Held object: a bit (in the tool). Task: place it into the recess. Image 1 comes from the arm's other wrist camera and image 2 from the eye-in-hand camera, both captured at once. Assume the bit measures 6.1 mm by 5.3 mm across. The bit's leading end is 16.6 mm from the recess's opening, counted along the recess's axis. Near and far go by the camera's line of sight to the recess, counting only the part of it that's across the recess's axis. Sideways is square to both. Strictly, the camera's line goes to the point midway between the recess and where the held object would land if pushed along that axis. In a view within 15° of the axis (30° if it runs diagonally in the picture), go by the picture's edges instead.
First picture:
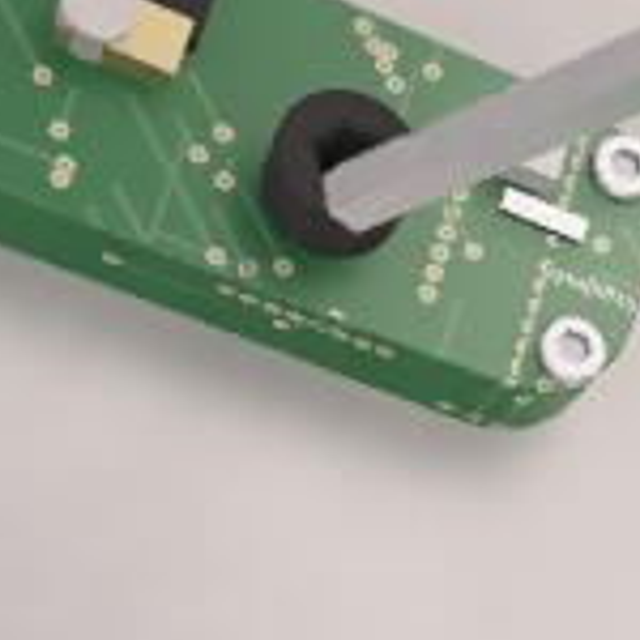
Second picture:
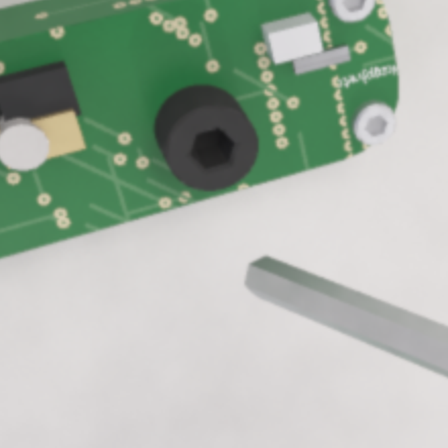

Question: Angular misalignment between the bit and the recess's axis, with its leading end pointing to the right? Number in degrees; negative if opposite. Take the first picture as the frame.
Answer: -23
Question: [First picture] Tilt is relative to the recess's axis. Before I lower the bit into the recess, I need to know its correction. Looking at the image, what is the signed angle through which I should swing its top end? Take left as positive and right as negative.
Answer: 23°
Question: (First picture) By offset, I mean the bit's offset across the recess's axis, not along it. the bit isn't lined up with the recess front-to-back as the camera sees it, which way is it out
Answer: forward, toward the camera
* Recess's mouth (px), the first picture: (350, 156)
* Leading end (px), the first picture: (348, 198)
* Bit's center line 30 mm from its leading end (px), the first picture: (591, 91)
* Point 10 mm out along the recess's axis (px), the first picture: (374, 109)
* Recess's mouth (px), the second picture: (213, 150)
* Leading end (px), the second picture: (259, 275)
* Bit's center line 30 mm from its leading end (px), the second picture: (405, 334)
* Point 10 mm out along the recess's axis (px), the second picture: (230, 180)
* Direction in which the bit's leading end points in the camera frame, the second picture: [-0.75, -0.28, 0.60]
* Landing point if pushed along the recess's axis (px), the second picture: (230, 221)
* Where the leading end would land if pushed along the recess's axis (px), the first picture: (310, 270)
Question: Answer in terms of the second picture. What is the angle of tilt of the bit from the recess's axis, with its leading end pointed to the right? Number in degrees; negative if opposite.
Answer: -25
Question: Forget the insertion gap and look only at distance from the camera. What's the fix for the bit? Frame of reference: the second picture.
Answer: Move it toward the camera.
